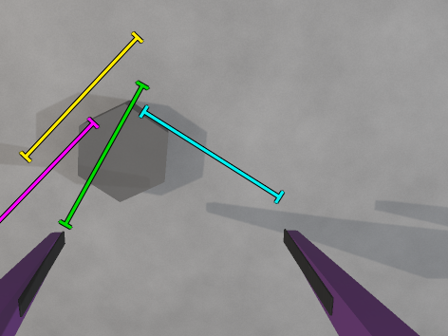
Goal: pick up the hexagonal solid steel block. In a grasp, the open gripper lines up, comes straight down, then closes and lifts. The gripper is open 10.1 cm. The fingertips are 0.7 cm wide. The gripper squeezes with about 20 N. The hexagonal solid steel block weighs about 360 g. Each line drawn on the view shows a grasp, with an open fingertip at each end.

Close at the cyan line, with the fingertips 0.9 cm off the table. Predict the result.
A finger hits the hexagonal solid steel block on the way in.
